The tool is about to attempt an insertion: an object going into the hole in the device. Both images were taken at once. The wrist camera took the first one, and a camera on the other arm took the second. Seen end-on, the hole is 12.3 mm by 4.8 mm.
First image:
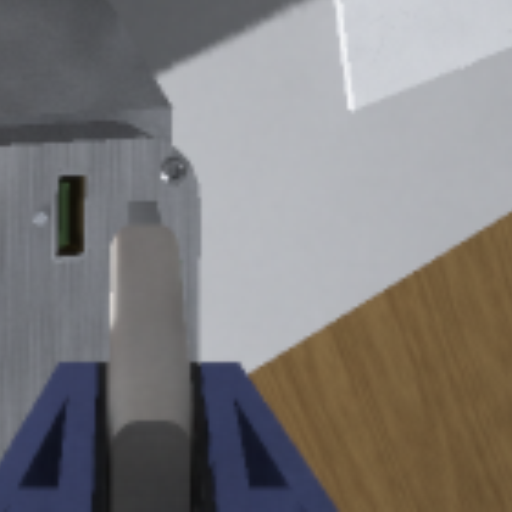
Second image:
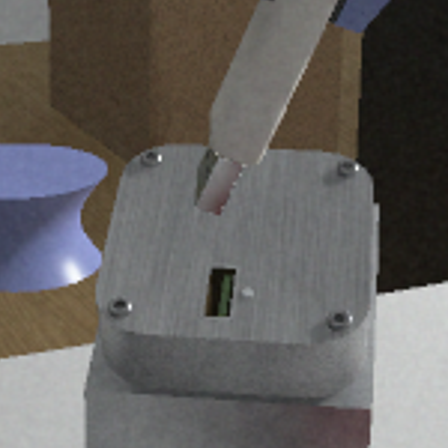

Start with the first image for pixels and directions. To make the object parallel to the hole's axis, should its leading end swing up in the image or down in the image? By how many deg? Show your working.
Leading end at (144,242)
50 mm back along its center line: (150,474)
If it were straight, that would be at (330,372)
The difference has a component of 88.5 px down in the image
At about 10.59 px/mm, that's 88.5 / 10.59 = 8.4 mm
Its rear end leans asin(8.4 / 50) = 10° that way, so its leading end points up in the image
Answer: down, 10°

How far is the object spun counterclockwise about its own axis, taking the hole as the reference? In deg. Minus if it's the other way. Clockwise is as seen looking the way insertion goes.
3

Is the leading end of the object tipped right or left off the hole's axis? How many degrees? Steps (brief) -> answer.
Leading end at (144,242)
50 mm back along its center line: (150,474)
If it were straight, that would be at (330,372)
The difference has a component of 163.8 px left
At about 8.81 px/mm, that's 163.8 / 8.81 = 18.6 mm
Its rear end leans asin(18.6 / 50) = 22° that way, so its leading end points right
Answer: right, 22°

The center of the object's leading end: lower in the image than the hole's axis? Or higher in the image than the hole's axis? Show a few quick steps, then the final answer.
Leading end at (144,242), hole at (70,215)
Gap along the axis ≈ 28.3 mm
Pushed straight in, it lands at (76,194)
Its miss has a component of 20.1 px up in the image
Scale that way ≈ 6.5 px/mm
Offset = 20.1 / 6.5 = 3.1 mm
Answer: higher

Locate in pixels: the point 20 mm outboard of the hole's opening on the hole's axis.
(116,249)

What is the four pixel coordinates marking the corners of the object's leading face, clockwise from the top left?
(128,200), (159,200), (159,284), (128,284)

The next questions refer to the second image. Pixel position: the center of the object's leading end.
(208,192)

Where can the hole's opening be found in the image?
(220,292)

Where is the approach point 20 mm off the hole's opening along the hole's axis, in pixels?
(217,215)

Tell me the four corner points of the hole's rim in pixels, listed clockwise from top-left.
(210,267), (236,268), (229,317), (203,316)

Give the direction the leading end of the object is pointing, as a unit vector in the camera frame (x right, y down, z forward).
[-0.36, 0.76, 0.54]

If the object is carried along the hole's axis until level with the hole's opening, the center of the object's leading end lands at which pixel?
(213,304)
